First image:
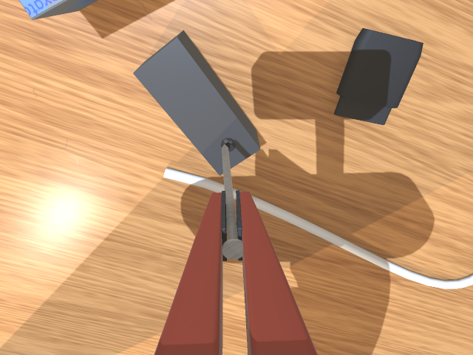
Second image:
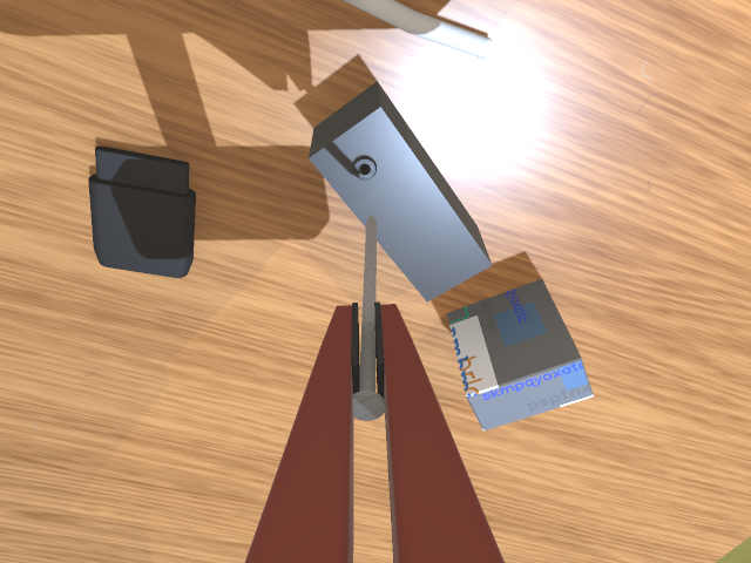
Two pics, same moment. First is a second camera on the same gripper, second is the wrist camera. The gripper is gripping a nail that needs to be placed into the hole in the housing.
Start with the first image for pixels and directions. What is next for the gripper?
Tilt the nail's back end 2° left, pivoting on its tip. Move the nail 1.7 mm right and 7.2 mm farther from the camera. Then guide it straight in.
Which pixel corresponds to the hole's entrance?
[228, 145]
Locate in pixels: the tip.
[224, 144]
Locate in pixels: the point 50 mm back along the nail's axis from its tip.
[230, 206]
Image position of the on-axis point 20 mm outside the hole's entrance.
[228, 163]
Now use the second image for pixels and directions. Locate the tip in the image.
[371, 215]
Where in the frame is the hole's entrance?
[364, 169]
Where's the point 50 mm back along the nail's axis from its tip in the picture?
[368, 329]
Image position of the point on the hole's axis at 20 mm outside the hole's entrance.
[366, 199]
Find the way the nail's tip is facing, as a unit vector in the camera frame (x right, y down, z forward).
[0.01, -0.57, 0.82]
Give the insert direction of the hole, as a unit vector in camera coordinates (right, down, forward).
[-0.03, -0.57, 0.82]
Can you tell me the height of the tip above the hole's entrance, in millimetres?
15.2 mm
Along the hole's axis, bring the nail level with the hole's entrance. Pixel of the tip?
[370, 191]
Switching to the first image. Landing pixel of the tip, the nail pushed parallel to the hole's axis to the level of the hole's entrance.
[224, 132]
